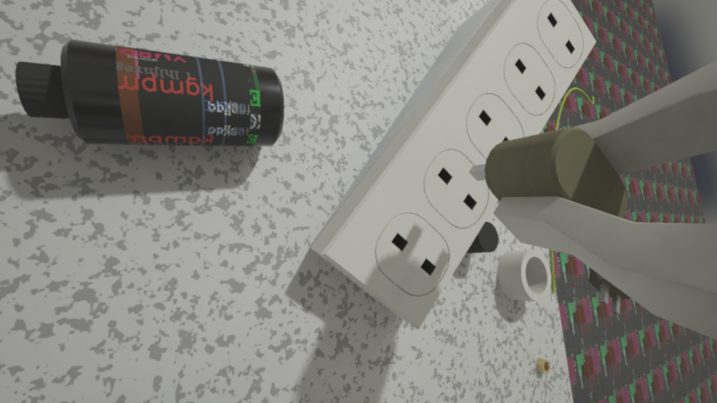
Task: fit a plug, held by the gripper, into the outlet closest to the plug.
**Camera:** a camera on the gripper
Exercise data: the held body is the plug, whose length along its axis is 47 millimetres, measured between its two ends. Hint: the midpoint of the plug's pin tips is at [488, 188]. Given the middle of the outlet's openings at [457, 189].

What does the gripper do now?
It's lined up and straight, so push it straight in.
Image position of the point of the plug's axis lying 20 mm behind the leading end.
[524, 186]
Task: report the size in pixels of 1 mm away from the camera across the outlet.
1.5
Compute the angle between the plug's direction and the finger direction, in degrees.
0
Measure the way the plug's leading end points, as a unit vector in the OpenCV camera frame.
[-0.38, 0.00, 0.92]
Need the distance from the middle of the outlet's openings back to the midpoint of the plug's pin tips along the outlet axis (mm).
22
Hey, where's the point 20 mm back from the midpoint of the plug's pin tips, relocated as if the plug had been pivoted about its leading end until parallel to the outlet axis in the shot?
[524, 186]
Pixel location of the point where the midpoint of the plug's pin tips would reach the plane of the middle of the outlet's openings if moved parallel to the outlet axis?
[457, 189]
